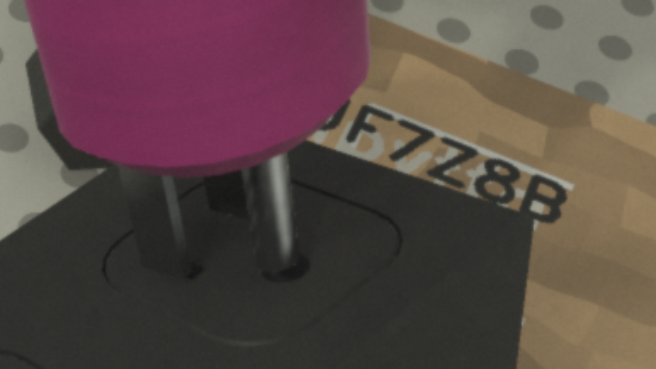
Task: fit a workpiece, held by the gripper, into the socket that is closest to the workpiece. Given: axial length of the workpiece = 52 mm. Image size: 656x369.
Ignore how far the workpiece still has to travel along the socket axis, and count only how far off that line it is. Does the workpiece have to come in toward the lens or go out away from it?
out

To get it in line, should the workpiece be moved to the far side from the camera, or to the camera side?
To the far side from the camera, 2.1 mm.

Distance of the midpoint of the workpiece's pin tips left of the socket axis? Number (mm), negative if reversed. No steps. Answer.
1.2

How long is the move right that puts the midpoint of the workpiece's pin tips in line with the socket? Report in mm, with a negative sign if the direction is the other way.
1.2

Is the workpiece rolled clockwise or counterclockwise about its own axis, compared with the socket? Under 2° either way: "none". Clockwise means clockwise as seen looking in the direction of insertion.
Counterclockwise

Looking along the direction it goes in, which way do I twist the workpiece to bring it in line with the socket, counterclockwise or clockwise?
Twist it 6° clockwise.

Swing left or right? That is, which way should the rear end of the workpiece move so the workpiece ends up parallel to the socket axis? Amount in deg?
Right, 3°

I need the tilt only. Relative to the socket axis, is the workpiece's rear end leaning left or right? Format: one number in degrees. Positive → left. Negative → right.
3

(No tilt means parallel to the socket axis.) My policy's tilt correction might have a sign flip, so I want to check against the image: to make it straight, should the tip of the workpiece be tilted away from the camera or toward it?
The tip should be tilted away from the camera.

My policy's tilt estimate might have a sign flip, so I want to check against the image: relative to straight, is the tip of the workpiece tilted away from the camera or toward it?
The tip is tilted toward the camera.

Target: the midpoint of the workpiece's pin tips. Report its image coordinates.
x=236, y=251

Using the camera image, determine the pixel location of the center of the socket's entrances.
x=246, y=250

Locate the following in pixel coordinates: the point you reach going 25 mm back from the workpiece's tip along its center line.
x=200, y=39

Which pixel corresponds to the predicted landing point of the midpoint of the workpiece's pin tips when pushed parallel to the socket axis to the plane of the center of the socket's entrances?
x=237, y=262

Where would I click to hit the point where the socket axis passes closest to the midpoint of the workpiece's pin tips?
x=245, y=239

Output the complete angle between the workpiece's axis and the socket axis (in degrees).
4°
